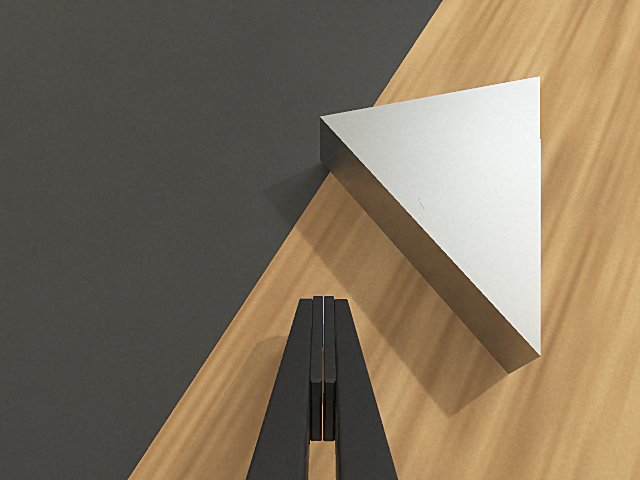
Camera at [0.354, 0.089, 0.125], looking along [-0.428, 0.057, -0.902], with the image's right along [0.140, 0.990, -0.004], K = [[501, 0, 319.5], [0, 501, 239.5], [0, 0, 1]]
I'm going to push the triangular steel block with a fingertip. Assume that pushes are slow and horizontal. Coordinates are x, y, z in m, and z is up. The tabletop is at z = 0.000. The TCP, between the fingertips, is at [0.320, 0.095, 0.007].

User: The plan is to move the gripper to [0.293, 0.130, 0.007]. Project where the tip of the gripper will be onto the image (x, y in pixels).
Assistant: [436, 206]

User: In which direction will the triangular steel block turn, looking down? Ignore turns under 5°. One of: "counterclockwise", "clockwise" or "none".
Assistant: none
